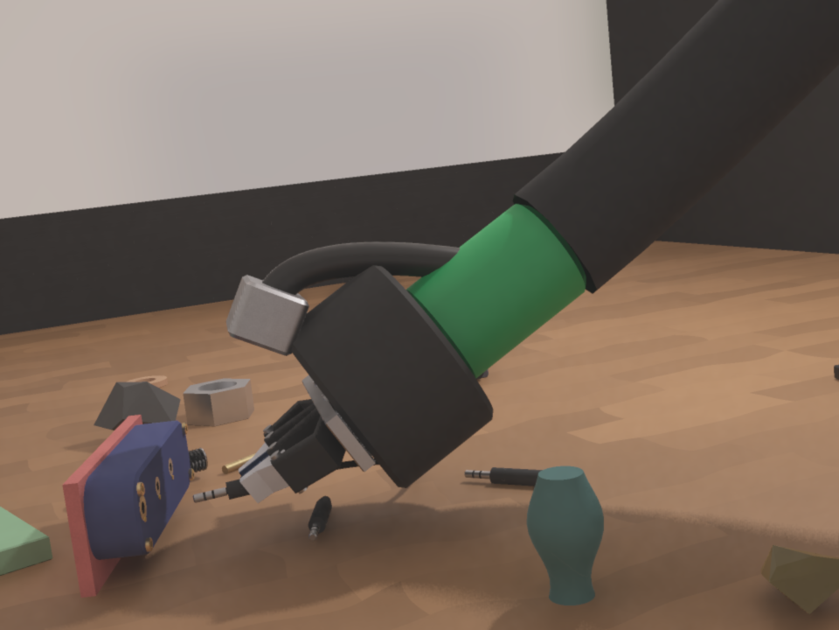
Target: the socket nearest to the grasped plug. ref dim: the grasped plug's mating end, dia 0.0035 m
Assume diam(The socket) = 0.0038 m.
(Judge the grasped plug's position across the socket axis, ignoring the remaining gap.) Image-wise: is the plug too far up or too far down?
Too far down
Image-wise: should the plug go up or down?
Up
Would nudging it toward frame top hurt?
No
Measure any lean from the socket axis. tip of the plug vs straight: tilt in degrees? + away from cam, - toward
-8°
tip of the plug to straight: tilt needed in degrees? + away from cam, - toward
+8°
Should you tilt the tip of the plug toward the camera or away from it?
away
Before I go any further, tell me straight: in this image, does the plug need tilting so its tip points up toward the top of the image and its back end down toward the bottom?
Yes
